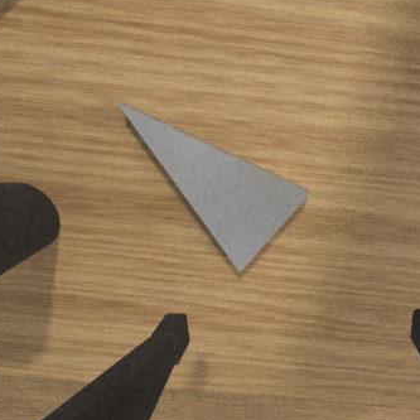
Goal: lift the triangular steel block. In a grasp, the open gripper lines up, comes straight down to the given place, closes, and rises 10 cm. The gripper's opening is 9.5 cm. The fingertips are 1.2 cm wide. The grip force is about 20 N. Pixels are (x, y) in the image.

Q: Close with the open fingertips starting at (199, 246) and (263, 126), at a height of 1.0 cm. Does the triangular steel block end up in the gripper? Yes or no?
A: Yes
